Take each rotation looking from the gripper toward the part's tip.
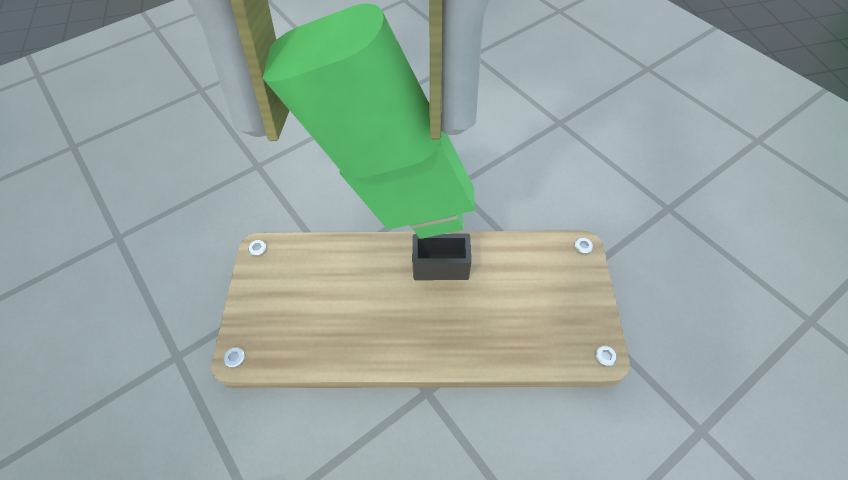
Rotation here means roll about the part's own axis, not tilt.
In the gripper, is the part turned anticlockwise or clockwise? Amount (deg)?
0°
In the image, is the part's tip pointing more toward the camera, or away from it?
away
